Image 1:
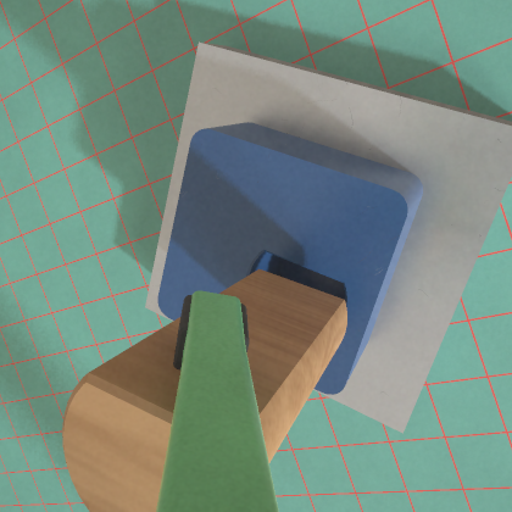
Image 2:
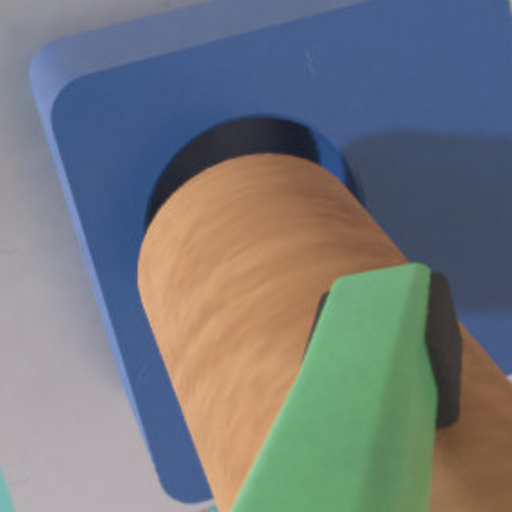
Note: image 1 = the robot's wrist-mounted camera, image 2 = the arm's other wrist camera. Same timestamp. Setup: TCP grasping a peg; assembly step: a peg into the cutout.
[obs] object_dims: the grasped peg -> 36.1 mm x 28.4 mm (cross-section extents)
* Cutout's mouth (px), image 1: [294, 293]
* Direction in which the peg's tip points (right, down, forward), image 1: [0.38, -0.11, 0.92]
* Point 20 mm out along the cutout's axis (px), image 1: [273, 313]
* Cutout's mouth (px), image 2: [259, 222]
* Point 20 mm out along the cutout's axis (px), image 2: [293, 260]
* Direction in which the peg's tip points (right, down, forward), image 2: [-0.43, -0.33, 0.84]
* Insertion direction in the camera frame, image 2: [-0.44, -0.21, 0.87]
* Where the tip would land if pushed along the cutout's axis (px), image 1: [306, 297]
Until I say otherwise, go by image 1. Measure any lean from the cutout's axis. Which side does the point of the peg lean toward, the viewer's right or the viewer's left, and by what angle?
The viewer's left, 3.5°
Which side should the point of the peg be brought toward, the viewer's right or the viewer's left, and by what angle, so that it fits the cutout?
The viewer's right, 3.5°
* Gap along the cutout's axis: 13.5 mm
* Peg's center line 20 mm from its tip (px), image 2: [289, 317]
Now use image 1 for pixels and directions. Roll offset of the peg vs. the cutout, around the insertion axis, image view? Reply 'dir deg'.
ccw 2.3
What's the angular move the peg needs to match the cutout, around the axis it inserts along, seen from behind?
2.3 degrees clockwise
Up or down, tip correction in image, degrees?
Up 6.2°
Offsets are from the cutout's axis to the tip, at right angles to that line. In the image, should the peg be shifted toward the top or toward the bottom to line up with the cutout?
Toward the top
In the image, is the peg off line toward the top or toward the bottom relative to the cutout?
Toward the bottom
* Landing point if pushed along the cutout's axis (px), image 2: [233, 232]
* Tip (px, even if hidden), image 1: [293, 311]
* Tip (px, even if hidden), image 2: [254, 257]
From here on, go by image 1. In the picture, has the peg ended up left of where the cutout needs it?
No
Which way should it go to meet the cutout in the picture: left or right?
Left
